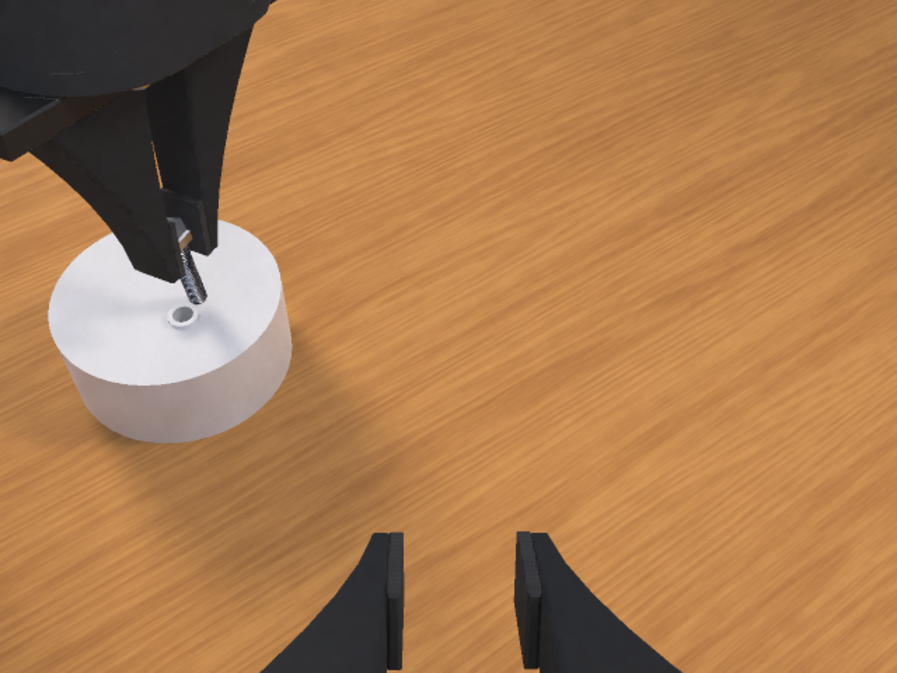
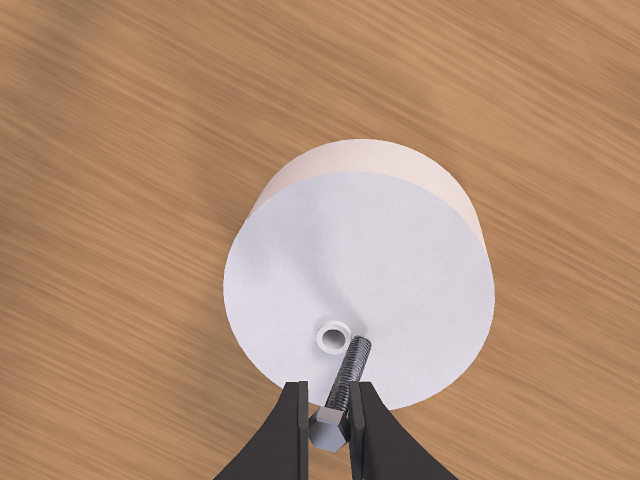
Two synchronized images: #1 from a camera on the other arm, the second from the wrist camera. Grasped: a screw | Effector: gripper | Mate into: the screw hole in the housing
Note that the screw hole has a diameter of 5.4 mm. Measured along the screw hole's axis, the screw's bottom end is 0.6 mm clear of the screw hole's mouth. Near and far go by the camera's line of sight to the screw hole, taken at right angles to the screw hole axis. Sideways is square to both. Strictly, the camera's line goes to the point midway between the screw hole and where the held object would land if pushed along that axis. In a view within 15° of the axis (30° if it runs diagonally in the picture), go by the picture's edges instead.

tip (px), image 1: (198, 297)
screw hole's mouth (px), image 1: (182, 314)
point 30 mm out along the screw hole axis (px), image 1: (156, 230)
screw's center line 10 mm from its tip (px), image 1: (189, 276)
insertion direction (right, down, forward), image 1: [-0.01, 0.64, 0.77]
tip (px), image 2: (361, 343)
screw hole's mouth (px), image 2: (333, 339)
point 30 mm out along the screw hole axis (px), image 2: (318, 423)
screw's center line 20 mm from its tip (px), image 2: (339, 401)
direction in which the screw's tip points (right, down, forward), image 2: [0.27, -0.45, 0.85]
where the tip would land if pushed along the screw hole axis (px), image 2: (361, 342)
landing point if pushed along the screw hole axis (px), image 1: (198, 298)
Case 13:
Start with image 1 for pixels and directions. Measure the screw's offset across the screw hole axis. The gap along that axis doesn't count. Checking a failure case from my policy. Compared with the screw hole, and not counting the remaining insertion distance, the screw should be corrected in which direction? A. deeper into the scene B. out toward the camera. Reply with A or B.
B
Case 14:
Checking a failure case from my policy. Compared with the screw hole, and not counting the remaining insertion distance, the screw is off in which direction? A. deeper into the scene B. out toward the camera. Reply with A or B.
A
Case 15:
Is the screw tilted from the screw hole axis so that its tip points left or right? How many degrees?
4° right
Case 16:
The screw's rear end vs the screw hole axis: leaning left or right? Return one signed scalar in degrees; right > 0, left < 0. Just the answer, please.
-4
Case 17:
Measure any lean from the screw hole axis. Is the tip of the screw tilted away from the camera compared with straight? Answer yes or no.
yes
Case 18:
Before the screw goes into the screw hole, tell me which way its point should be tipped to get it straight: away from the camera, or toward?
Toward
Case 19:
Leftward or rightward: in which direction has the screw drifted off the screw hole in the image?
Rightward
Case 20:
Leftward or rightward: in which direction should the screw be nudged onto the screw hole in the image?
Leftward
